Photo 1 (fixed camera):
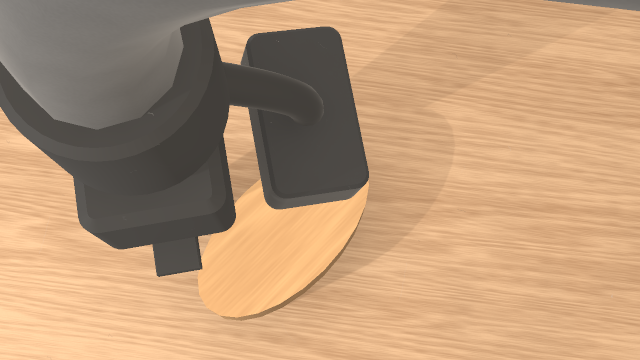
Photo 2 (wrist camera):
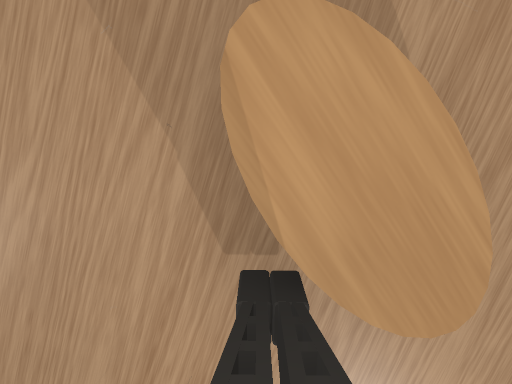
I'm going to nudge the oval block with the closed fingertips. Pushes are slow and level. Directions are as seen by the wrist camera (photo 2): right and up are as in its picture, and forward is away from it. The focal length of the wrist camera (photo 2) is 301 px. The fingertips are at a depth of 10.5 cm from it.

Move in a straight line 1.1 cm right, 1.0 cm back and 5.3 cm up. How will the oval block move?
It slides, and turns clockwise by about 25° (seen from above).
